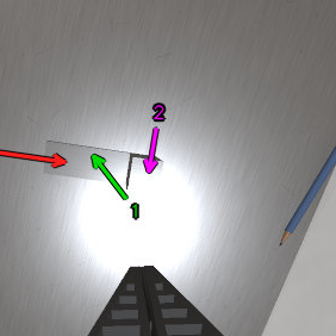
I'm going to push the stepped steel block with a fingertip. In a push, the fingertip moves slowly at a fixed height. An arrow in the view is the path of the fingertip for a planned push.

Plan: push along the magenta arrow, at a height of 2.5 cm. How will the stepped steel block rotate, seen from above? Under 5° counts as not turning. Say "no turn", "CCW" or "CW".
CW
